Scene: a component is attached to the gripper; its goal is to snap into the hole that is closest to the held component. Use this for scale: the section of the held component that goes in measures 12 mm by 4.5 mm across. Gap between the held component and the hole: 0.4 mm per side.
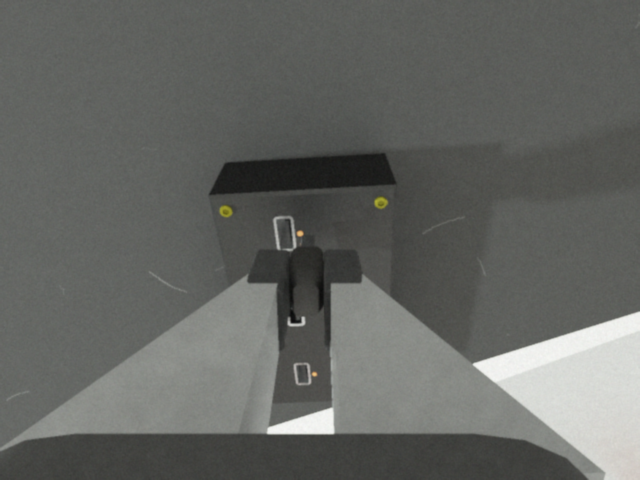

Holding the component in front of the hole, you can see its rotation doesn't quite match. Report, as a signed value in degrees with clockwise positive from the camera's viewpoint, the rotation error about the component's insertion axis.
+3 degrees
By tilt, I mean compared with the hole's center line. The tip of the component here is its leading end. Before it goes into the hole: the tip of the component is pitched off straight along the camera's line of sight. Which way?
Away from the lens
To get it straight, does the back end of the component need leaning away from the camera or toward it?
Away from the camera
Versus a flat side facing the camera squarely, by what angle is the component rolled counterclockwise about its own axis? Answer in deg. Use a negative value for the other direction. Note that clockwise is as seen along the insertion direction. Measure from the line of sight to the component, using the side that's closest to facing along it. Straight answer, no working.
3
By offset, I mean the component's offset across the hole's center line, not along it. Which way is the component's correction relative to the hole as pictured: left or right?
Left
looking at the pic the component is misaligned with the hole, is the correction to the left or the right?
to the left
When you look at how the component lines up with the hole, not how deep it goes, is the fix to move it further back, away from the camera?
No
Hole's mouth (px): (285, 234)
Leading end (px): (308, 250)
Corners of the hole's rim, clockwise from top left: (275, 218), (290, 218), (294, 248), (279, 249)
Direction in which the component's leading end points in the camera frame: [-0.01, -0.43, 0.90]
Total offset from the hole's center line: 9 mm
